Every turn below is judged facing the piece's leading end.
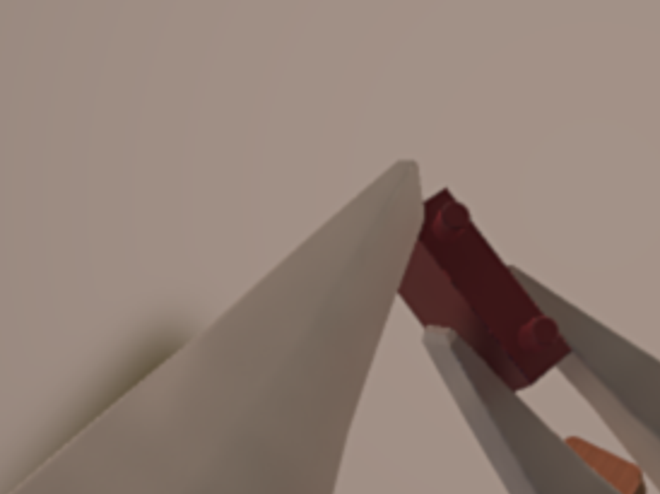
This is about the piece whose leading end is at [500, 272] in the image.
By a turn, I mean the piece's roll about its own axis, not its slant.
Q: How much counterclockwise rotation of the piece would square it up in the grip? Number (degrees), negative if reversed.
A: 13.3
